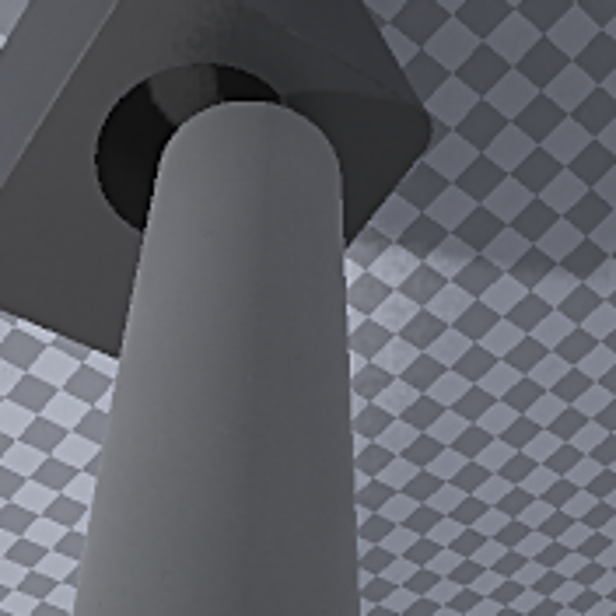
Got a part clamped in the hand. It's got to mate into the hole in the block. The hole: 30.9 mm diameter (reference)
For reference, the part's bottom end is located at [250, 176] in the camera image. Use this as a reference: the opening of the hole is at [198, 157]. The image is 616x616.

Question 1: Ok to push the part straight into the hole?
No. Tilt the part's rear end 10° right and 3° away from the camera, pivoting on its tip. Shift the part 6.7 mm left and 2.1 mm towards the camera. Then slide it straight in.

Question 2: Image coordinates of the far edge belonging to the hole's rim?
[220, 240]

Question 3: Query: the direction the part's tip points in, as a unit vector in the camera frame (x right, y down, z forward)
[-0.02, -0.59, 0.80]

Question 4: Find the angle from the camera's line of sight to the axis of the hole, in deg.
30°

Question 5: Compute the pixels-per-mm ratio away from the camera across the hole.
5.8

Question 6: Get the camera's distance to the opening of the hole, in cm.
17.9 cm

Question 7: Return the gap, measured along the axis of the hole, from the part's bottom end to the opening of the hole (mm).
5.4 mm

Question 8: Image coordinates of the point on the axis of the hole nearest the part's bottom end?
[202, 175]

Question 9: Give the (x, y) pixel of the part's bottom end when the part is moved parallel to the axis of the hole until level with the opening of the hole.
[245, 158]
